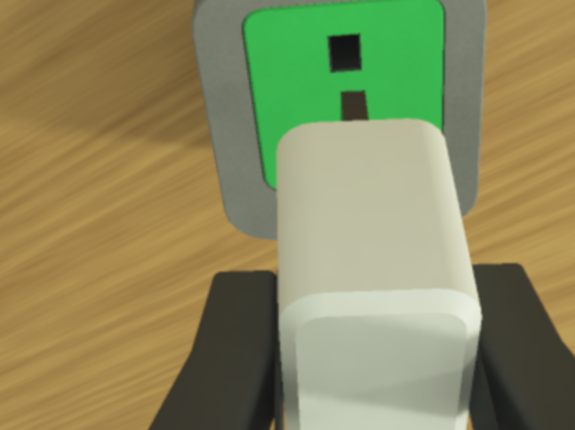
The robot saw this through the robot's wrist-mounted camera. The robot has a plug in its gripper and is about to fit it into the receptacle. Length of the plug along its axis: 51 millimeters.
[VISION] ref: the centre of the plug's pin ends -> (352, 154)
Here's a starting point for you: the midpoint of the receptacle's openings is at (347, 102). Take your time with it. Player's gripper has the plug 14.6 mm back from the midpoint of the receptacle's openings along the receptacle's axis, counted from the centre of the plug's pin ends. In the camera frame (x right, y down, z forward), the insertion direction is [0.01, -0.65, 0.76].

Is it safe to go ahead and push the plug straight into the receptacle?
No. Turn the plug 3° anticlockwise, as seen from its rear end. Then slide it straight in.

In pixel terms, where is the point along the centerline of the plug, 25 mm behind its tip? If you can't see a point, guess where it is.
(363, 263)

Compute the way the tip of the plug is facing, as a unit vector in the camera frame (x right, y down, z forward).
[-0.01, -0.65, 0.76]

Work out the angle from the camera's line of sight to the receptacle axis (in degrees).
39

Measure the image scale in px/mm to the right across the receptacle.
5.5

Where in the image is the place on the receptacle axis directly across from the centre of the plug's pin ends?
(352, 155)

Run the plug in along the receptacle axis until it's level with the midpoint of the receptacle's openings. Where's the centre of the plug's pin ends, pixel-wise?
(347, 100)
